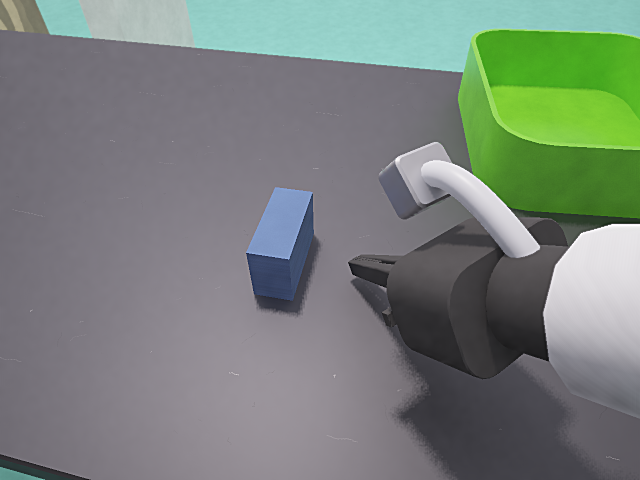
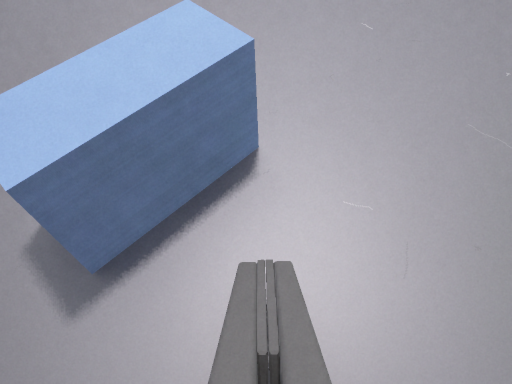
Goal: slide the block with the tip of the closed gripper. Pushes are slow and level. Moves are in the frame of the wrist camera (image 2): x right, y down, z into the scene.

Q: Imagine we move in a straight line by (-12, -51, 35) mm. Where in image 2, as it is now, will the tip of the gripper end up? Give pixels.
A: (230, 119)

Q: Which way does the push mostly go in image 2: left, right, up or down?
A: up

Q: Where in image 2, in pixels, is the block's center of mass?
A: (139, 135)

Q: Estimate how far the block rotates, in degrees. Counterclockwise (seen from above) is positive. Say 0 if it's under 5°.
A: 20

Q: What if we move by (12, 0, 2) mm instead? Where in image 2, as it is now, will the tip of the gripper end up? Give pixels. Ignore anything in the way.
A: (307, 276)

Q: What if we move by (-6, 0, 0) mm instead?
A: (242, 277)

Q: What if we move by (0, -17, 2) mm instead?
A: (265, 217)
